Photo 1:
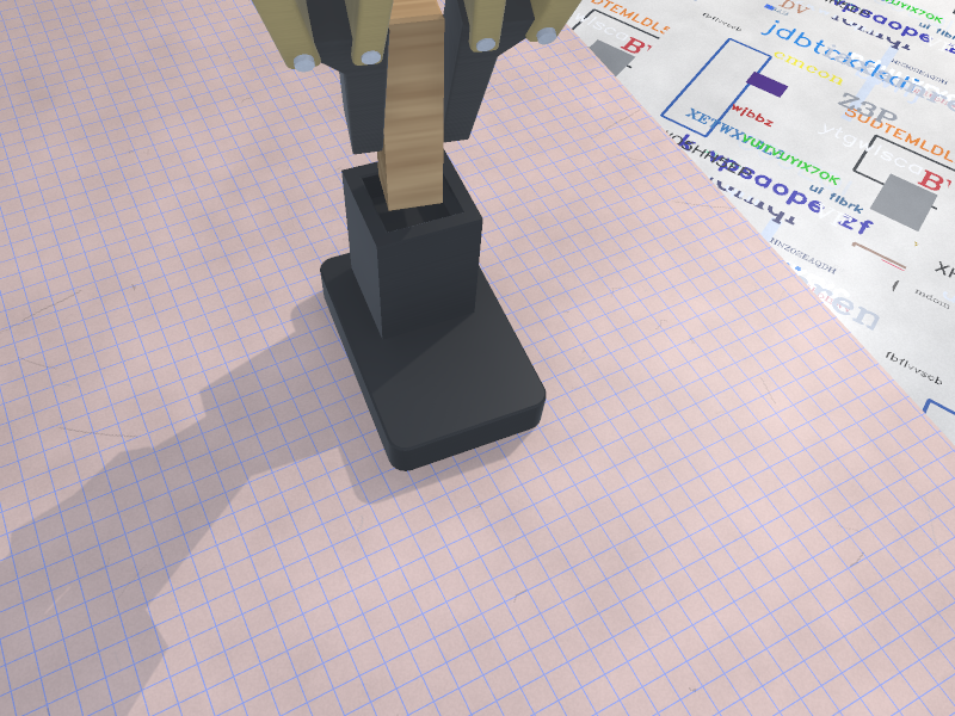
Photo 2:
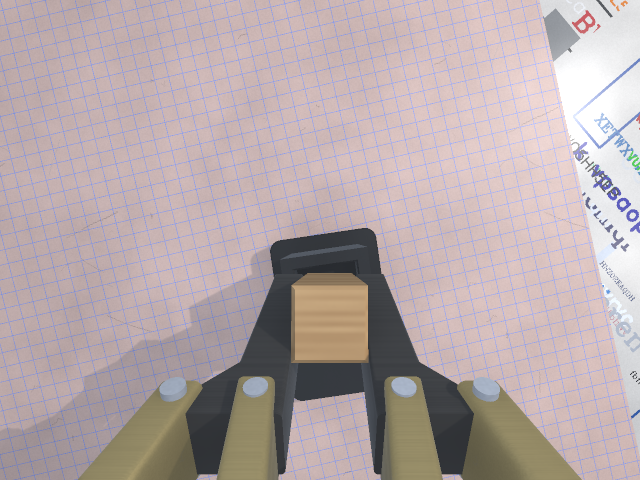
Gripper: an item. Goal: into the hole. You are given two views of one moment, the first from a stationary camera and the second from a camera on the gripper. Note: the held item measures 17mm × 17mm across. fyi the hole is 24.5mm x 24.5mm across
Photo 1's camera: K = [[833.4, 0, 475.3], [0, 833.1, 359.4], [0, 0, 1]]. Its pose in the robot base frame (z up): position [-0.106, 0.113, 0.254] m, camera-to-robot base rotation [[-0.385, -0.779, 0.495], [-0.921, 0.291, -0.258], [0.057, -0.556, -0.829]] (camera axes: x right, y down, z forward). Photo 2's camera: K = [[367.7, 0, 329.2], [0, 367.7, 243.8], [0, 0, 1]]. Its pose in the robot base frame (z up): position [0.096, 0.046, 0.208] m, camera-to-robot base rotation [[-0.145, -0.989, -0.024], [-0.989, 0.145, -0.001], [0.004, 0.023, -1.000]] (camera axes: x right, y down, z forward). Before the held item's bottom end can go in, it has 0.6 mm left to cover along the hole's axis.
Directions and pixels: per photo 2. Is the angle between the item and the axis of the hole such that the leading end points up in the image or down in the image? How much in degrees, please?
down, 3 degrees
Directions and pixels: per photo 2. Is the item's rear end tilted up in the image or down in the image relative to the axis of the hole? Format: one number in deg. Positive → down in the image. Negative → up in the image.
-3
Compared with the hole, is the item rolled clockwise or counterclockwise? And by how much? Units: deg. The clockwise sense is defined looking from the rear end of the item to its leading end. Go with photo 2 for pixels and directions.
clockwise, 8 degrees
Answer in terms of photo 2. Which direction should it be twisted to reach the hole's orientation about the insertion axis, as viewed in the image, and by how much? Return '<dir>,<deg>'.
counterclockwise,8
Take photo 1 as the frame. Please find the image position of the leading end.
(410, 190)
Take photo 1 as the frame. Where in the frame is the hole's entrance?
(411, 194)
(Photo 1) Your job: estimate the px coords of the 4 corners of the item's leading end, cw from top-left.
(382, 178), (428, 171), (439, 203), (391, 210)
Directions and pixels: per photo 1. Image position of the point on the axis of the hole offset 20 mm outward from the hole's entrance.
(410, 145)
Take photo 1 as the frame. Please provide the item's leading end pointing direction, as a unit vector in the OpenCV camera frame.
[-0.04, 0.60, 0.80]
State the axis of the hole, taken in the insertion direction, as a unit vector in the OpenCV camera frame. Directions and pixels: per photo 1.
[-0.06, 0.56, 0.83]
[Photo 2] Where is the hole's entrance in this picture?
(329, 296)
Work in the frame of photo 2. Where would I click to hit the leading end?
(329, 294)
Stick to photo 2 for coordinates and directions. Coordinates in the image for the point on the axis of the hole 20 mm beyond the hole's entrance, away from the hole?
(330, 306)
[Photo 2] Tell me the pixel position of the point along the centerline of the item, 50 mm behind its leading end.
(329, 315)
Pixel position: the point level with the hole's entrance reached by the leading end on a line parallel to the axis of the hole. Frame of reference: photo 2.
(329, 294)
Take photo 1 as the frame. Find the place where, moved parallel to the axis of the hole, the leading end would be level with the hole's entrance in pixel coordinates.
(410, 192)
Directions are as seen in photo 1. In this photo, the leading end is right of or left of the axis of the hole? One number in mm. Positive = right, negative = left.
0
